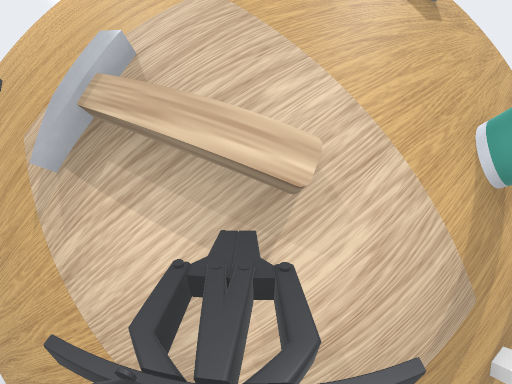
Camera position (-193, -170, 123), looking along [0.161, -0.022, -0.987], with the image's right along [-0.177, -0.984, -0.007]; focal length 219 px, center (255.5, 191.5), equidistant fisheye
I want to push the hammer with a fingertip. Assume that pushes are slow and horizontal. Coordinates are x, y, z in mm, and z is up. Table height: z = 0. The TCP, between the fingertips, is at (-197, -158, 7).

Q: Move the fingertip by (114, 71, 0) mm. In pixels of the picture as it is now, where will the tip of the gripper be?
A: (121, 93)

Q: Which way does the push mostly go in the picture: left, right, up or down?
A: up

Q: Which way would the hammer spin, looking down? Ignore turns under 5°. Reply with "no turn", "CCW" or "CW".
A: CCW

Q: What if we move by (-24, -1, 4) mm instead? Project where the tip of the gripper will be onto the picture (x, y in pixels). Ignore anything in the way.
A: (247, 286)
